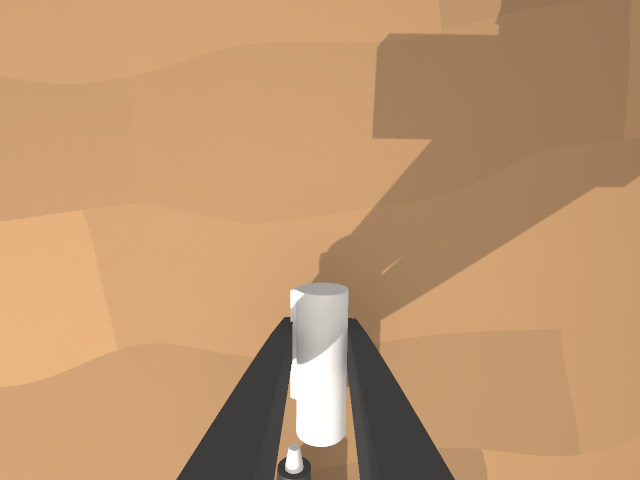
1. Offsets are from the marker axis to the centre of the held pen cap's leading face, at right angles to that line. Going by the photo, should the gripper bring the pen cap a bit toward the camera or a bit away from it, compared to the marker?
A bit away from the camera, 2.1 mm.
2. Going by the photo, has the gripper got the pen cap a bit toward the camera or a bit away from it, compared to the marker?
A bit toward the camera, 2.1 mm.
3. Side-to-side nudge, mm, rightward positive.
-8.8 mm
